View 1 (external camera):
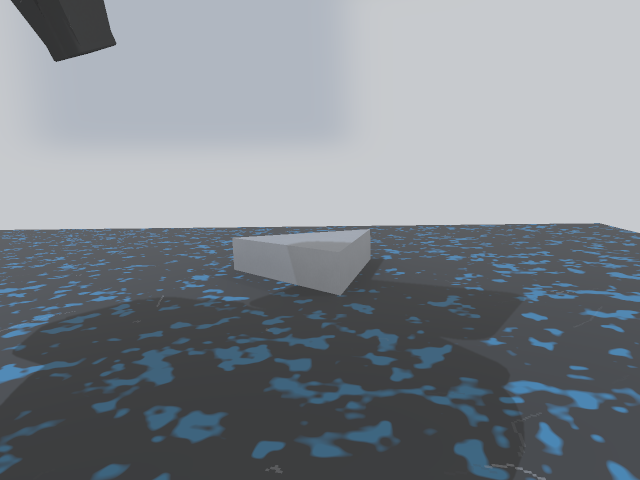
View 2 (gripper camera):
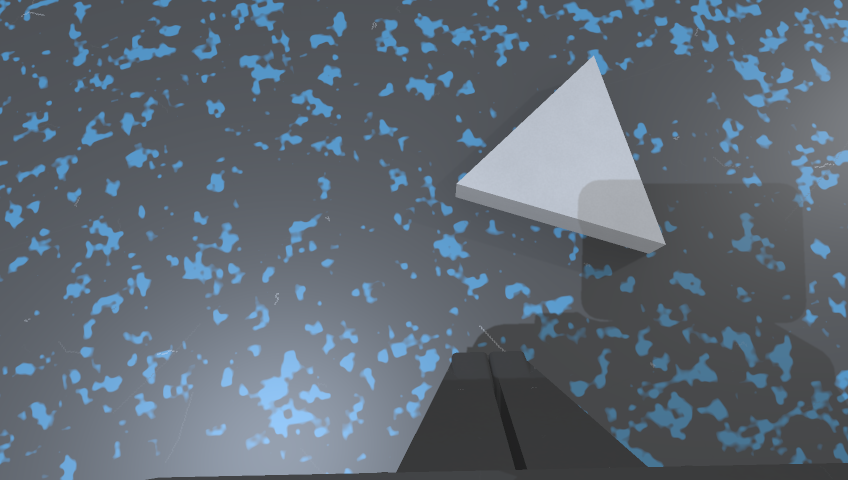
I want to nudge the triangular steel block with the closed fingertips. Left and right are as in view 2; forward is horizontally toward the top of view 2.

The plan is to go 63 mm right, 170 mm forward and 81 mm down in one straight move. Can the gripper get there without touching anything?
Yes
